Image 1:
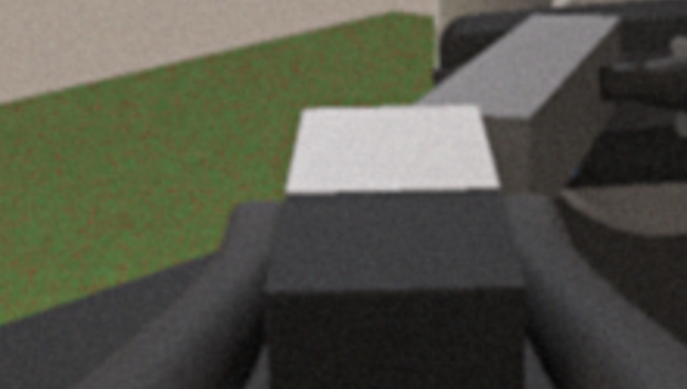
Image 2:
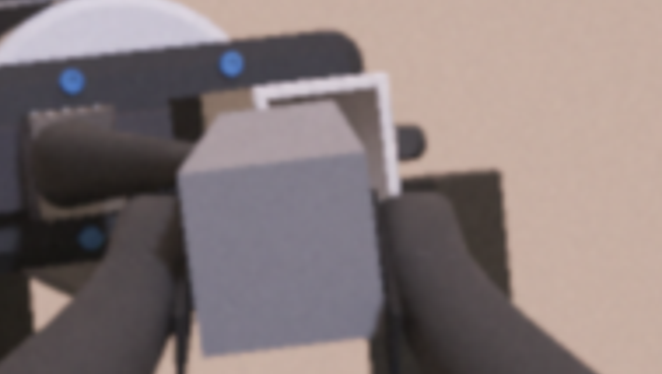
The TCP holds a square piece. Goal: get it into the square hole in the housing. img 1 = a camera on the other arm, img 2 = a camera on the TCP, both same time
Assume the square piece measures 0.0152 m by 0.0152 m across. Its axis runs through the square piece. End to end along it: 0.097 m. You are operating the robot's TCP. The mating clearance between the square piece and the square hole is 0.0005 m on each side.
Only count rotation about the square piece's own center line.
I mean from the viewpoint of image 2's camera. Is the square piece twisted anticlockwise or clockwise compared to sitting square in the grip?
anticlockwise
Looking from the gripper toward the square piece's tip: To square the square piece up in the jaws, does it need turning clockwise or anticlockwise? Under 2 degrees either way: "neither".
clockwise
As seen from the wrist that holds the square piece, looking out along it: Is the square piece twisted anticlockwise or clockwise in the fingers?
anticlockwise
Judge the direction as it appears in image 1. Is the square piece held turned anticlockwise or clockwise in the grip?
clockwise
